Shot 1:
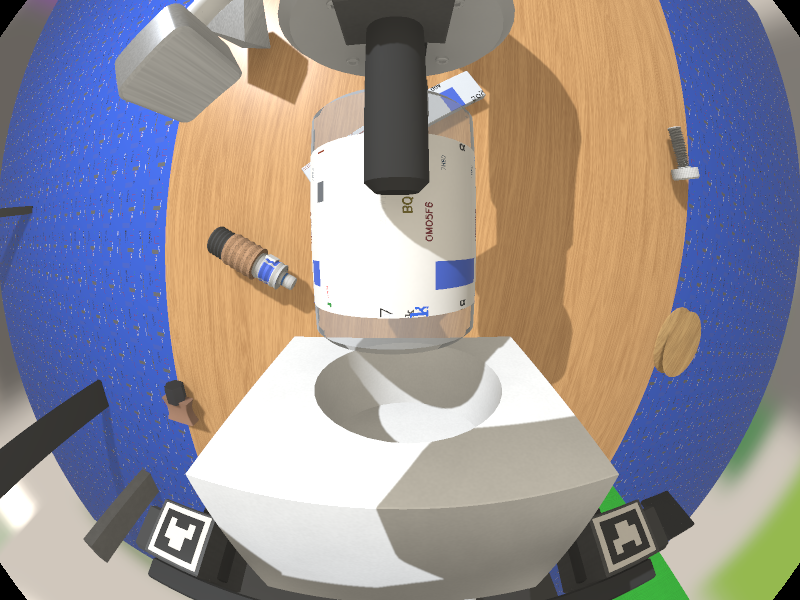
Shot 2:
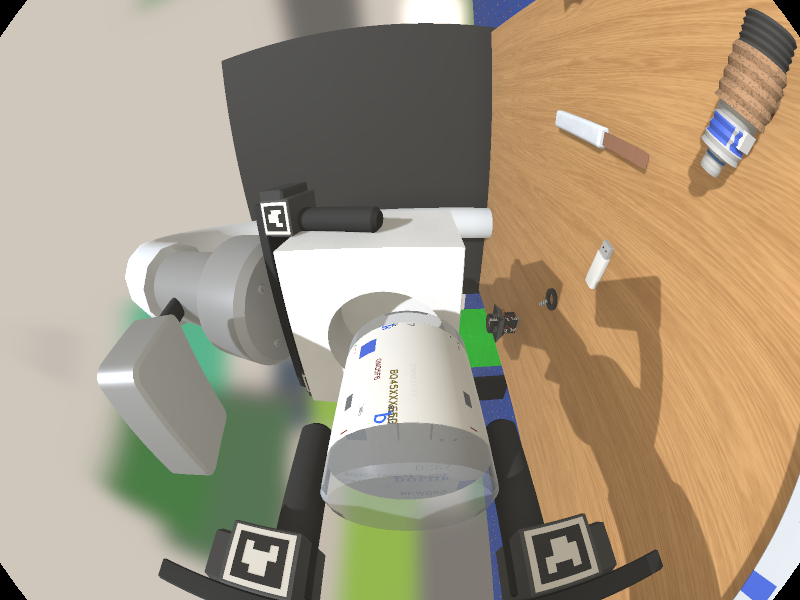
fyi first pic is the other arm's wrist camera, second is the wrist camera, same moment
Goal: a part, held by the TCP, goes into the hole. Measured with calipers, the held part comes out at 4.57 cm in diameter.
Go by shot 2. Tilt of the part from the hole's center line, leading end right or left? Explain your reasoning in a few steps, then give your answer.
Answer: Leading end at (407, 357)
50 mm back along its center line: (409, 472)
If it were straight, that would be at (399, 473)
The difference has a component of 9.7 px right
At about 3.64 px/mm, that's 9.7 / 3.64 = 2.7 mm
Its rear end leans asin(2.7 / 50) = 3° that way, so its leading end points left
So: Left
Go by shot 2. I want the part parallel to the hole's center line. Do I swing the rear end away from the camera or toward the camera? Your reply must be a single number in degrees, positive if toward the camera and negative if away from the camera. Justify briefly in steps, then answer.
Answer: Leading end at (407, 357)
50 mm back along its center line: (409, 472)
If it were straight, that would be at (399, 473)
The difference has a component of 1.2 px toward the camera
At about 1.57 px/mm, that's 1.2 / 1.57 = 0.8 mm
Its rear end leans asin(0.8 / 50) = 1° that way, so its leading end points away from the camera
So: -1
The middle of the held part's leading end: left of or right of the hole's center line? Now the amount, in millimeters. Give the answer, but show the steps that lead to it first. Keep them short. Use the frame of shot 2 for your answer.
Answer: Leading end at (407, 357), hole at (386, 344)
Gap along the axis ≈ 12.4 mm
Pushed straight in, it lands at (408, 338)
Its miss has a component of 20.9 px right
Scale that way ≈ 2.32 px/mm
Offset = 20.9 / 2.32 = 9.0 mm
So: Right, 9.0 mm
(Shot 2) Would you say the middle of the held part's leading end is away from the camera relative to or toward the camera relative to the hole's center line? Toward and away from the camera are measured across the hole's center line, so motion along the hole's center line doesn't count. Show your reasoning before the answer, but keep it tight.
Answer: Shot 2: leading end at (407, 357), hole at (386, 344)
Shot 1: leading end at (395, 327), hole at (408, 379)
Let g be the gap along the axis, d the offset away from shot 2's camera, and s the offset to the right in shot 2
s ≈ 9.0 mm
In shot 2 it looks 3.6 mm out along the axis: 0.63 g + 0.77 d - 0.04 s = 3.6
In shot 1 it looks 15.5 mm out along the axis: 0.86 g - 0.05 d + 0.51 s = 15.5
Solving: g = 12.4 mm, d = -5.0 mm
So: Toward
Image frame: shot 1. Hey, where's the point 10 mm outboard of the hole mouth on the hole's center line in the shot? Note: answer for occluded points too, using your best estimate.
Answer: (408, 347)
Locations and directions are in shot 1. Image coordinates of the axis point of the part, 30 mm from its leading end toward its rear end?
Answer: (393, 224)
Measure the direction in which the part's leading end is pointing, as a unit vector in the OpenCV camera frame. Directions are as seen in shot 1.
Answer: [0.01, 0.98, 0.21]
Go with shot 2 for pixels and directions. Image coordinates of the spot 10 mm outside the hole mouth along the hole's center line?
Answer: (384, 360)
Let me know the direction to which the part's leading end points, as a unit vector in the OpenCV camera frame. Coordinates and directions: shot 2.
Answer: [0.01, -0.49, 0.87]
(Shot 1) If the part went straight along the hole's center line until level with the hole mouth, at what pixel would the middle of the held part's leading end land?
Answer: (395, 364)
